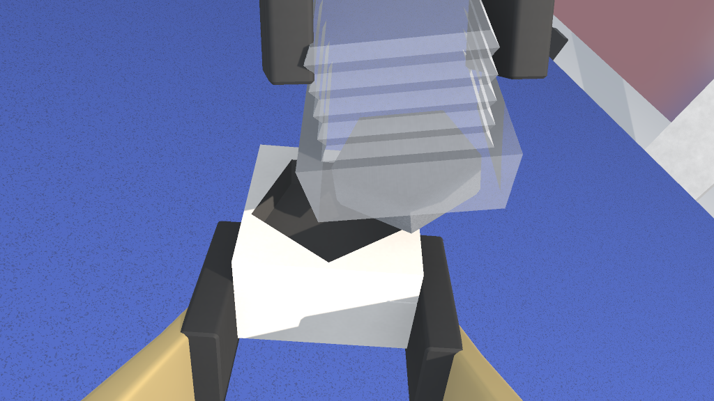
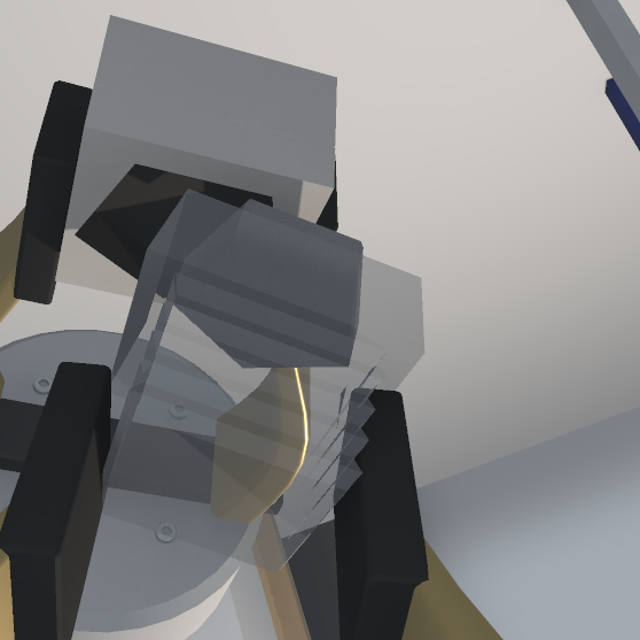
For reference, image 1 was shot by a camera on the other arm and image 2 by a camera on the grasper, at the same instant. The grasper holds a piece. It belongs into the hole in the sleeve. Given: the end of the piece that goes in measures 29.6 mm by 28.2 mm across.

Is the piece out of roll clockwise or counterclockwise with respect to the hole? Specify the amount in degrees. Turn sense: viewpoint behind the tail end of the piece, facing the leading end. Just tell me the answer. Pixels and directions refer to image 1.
1 deg counterclockwise
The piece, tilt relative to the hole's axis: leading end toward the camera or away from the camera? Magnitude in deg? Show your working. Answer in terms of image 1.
If it were straight, the piece would be seen about 51° from end-on
It's seen about 50° from end-on
Its tail end leans 51 - 50 = 1° toward the camera, so its leading end points away from the camera
Answer: 1 deg away
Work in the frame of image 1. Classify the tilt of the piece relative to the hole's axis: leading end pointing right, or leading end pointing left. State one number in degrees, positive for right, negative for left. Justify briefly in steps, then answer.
Leading end at [406, 185]
30 mm back along its center line: [398, 58]
If it were straight, that would be at [429, 58]
The difference has a component of 30.5 px left
At about 5.52 px/mm, that's 30.5 / 5.52 = 5.5 mm
Its tail end leans asin(5.5 / 30) = 11° that way, so its leading end points right
Answer: 11
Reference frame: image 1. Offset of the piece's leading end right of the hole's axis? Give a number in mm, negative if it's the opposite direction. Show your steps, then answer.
Leading end at [406, 185], hole at [333, 202]
Gap along the axis ≈ 3.7 mm
Pushed straight in, it lands at [404, 198]
Its miss has a component of 70.4 px right
Scale that way ≈ 4.63 px/mm
Offset = 70.4 / 4.63 = 15.2 mm
Answer: 15.2
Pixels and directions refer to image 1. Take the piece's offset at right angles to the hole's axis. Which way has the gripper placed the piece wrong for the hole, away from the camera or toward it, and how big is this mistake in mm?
Away from the camera, 4.3 mm.
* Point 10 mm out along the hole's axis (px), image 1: [335, 165]
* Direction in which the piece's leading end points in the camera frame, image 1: [0.10, 0.75, 0.65]
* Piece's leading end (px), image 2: [283, 266]
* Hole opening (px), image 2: [184, 238]
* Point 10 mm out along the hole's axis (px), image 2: [177, 289]
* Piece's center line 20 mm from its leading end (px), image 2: [251, 370]
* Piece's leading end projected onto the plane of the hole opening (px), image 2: [284, 248]
